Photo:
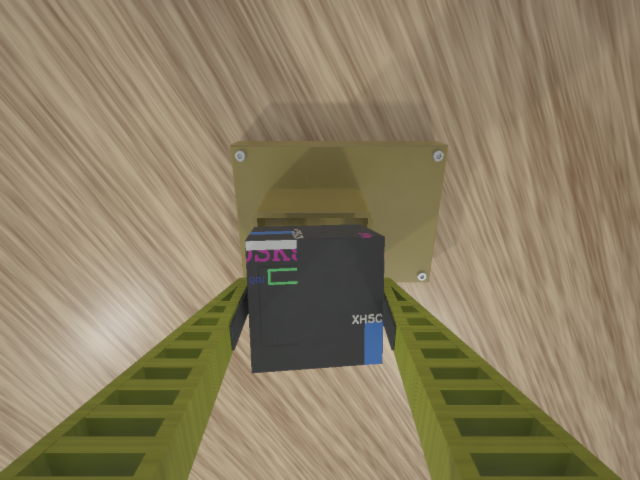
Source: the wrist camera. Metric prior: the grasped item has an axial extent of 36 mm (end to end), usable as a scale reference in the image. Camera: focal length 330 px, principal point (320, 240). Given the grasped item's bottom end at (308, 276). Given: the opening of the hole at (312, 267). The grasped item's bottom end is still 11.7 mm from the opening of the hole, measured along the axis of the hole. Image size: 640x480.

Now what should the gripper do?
Tilt the grasped item's back end 6° to the left and 14° further from the camera, pivoting on its leading end. Shift the grasped item 1.6 mm to the right and 1.5 mm further from the camera. Then slide it straight in.
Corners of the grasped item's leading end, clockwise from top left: (254, 226), (359, 224), (359, 322), (258, 328)
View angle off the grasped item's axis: 16°
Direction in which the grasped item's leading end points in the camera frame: [-0.11, -0.16, 0.98]
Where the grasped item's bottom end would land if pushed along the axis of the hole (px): (309, 264)
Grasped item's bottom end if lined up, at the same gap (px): (312, 279)
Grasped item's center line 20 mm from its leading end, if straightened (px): (307, 302)
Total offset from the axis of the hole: 2.2 mm
